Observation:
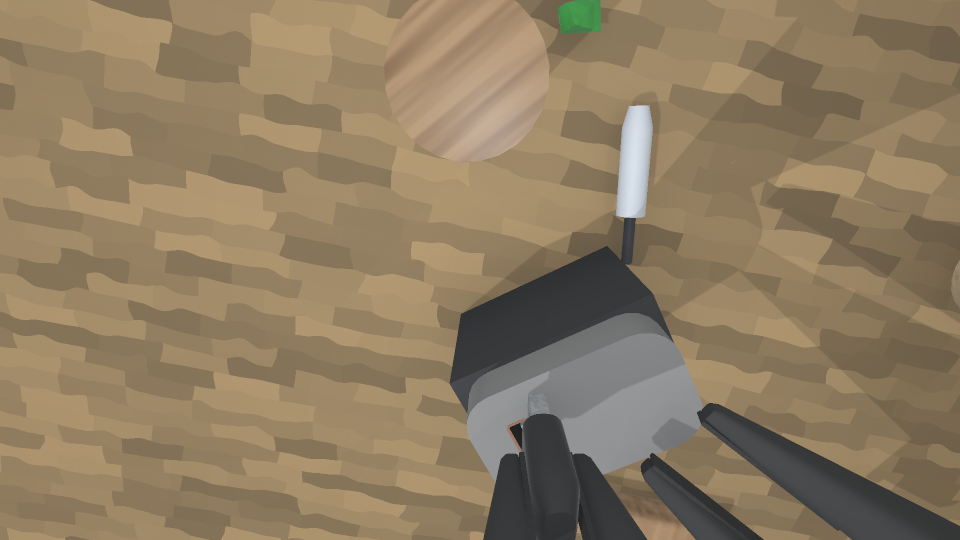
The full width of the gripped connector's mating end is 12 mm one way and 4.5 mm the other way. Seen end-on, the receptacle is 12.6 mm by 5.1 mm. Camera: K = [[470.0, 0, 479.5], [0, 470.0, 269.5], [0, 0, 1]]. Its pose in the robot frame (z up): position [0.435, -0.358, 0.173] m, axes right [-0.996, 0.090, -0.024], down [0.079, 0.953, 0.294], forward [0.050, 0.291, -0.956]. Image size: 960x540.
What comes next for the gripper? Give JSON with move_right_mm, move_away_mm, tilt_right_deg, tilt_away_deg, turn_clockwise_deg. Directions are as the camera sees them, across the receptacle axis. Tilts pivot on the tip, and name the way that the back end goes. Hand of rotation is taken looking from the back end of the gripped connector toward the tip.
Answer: {"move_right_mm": -3.1, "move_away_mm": 8.7, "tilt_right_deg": -1, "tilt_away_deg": 0, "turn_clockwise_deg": -27}
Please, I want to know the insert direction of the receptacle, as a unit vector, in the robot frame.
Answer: [0.00, 0.00, -1.00]
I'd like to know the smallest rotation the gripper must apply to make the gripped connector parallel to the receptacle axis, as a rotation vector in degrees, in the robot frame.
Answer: [0, 1, 0]
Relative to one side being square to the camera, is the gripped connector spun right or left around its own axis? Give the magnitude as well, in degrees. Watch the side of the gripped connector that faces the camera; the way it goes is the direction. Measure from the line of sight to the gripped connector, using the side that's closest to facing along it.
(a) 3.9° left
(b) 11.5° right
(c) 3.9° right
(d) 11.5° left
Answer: b
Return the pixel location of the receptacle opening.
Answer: [527, 442]
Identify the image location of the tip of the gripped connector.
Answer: [535, 413]
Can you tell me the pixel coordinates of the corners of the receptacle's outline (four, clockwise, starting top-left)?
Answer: [508, 427], [526, 420], [546, 456], [529, 463]
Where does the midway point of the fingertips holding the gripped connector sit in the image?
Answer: [545, 461]
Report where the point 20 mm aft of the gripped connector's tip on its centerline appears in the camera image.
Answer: [546, 465]
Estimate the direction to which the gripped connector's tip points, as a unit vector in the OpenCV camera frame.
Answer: [0.00, -0.29, 0.96]
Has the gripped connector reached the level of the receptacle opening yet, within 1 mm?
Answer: Yes
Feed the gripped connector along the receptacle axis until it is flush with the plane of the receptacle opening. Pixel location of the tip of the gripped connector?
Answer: [535, 412]
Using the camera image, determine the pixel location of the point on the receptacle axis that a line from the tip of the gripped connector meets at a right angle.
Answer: [527, 442]
